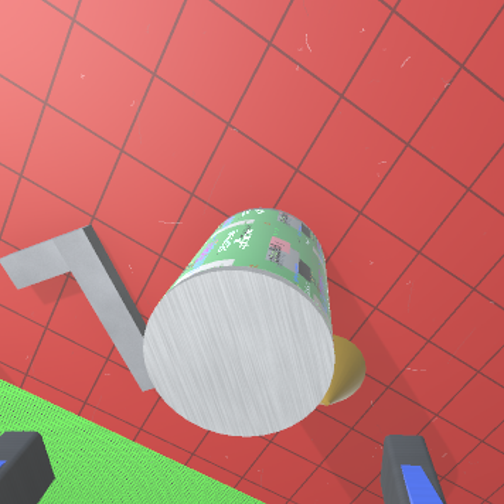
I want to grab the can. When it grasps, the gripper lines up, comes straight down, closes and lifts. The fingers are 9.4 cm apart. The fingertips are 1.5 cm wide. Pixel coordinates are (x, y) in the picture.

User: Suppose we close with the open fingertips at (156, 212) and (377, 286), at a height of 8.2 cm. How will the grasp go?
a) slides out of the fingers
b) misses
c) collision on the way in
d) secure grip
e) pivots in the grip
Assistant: a
